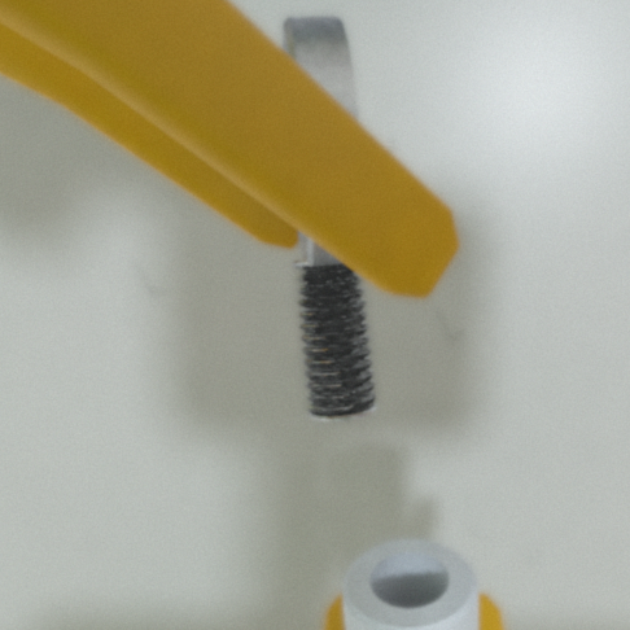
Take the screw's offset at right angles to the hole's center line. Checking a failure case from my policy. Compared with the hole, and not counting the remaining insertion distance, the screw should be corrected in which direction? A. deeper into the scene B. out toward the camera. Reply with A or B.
B
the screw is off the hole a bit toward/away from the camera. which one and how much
away, 0.8 mm
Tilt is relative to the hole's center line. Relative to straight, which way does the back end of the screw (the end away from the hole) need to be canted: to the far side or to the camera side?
Camera side
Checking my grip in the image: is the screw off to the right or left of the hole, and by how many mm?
Left, 4.0 mm
